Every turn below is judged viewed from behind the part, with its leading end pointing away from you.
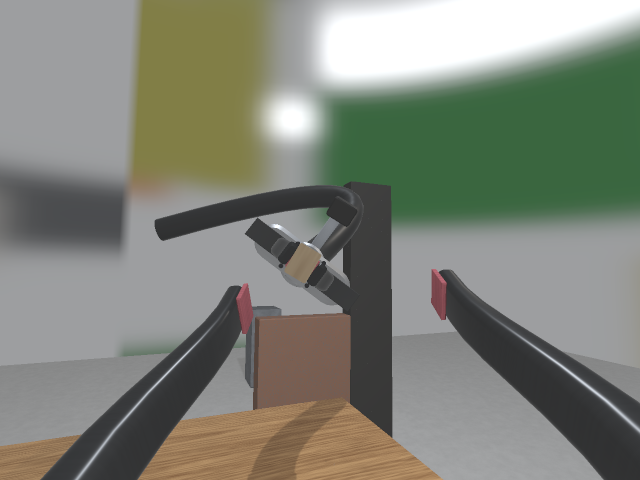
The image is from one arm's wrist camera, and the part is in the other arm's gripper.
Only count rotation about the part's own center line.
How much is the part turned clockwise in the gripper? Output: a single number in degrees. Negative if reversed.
6
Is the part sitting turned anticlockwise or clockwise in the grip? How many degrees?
Clockwise, 6 deg
